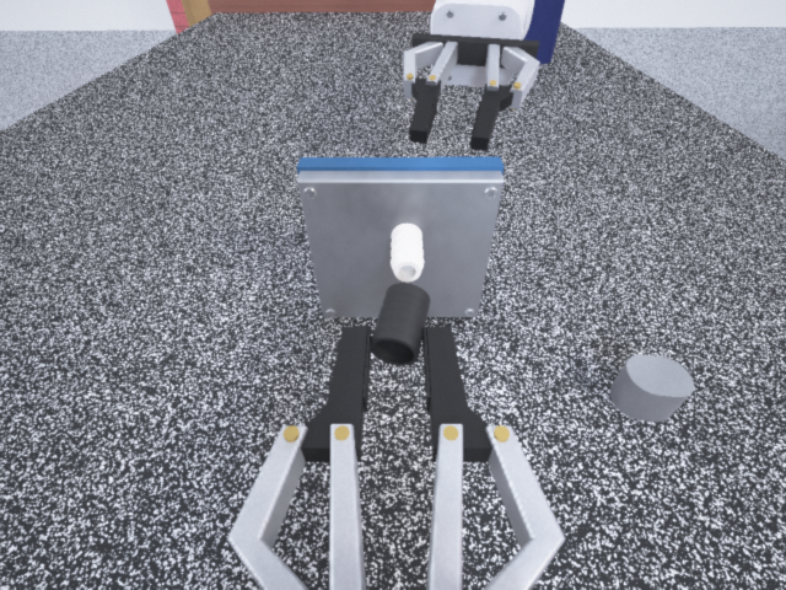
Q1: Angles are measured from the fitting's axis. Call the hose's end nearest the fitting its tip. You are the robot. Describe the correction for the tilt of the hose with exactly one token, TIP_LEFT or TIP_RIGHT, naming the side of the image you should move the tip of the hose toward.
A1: TIP_LEFT
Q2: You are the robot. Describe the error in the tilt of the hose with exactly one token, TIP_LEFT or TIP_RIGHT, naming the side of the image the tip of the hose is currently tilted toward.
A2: TIP_RIGHT
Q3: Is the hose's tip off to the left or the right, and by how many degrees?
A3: The right, 13°
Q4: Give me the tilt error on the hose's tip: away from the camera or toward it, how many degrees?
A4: Toward the camera, 6°
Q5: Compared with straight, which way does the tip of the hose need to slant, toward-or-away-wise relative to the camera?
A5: Away from the camera
